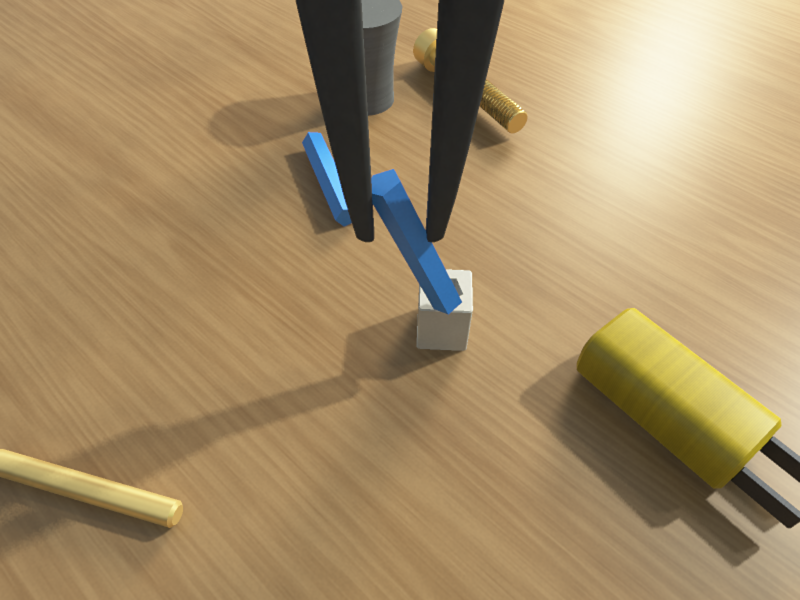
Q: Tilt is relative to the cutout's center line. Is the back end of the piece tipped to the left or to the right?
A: left
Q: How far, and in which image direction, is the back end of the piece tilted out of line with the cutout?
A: 21.5° to the left
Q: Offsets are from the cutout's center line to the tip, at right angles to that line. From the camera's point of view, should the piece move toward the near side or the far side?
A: Toward the far side.
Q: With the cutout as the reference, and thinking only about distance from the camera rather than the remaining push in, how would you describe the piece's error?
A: Closer to the camera than the target
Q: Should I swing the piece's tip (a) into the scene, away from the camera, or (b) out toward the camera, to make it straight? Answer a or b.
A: b
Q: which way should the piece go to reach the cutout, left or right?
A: left
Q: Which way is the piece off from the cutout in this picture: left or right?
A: right
